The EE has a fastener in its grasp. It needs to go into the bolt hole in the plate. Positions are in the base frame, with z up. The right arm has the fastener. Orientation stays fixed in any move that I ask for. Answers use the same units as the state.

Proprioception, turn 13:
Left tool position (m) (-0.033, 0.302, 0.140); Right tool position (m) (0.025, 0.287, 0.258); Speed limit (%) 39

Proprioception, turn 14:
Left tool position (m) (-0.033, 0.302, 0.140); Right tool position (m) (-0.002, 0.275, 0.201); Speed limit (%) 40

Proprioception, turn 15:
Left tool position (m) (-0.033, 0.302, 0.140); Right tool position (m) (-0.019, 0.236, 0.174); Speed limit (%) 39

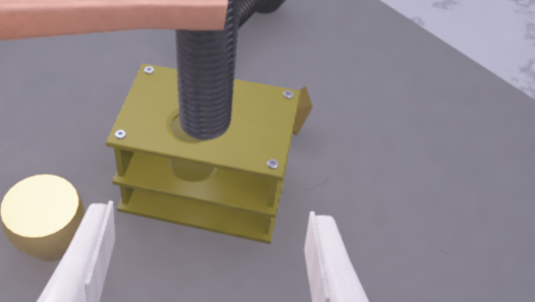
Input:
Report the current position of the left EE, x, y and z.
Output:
(-0.033, 0.302, 0.140)
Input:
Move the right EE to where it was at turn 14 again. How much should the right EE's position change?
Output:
(0.017, 0.039, 0.027)
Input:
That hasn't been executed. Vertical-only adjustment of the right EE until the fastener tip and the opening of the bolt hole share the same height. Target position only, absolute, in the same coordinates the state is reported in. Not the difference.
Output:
(-0.019, 0.236, 0.133)
